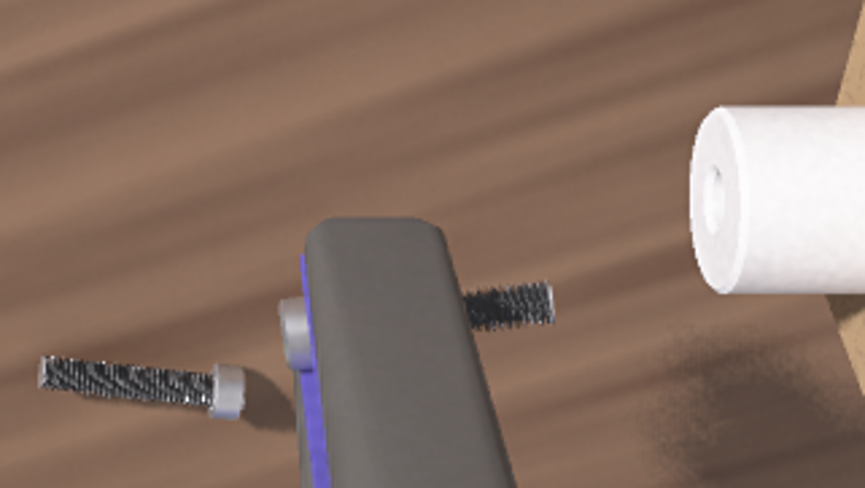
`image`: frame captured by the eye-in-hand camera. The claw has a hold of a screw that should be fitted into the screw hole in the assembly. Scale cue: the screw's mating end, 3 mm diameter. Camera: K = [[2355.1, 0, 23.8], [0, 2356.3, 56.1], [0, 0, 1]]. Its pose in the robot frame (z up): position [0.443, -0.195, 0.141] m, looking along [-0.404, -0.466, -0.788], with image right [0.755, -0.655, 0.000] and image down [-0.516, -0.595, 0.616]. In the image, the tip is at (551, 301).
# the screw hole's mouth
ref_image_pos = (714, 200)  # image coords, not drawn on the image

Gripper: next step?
Swing the screw's back end 8 degrees up in the image and 7 degrees towards the camera, pivoting on its tip. Shift the screw 6.5 mm up in the image and 2.4 mm away from the camera. Then slide it straight in.
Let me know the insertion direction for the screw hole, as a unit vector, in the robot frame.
[0.76, -0.66, 0.00]
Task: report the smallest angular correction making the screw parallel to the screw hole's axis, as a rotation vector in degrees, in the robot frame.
[0, 0, -10]
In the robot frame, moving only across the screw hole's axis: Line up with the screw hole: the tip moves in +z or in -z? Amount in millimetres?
-z, 6.2 mm
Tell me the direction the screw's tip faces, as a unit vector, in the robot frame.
[0.86, -0.51, 0.00]
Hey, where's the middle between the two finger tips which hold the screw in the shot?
(364, 287)
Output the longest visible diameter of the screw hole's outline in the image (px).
59 px
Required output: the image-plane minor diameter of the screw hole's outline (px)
17 px
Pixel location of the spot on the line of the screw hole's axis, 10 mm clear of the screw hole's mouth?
(560, 200)
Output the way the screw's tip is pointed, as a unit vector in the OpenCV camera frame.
[0.98, -0.14, -0.11]
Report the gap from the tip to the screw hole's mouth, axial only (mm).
11.2 mm
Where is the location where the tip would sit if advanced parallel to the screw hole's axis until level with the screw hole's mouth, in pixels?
(727, 301)
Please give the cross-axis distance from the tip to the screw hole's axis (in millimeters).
6.9 mm
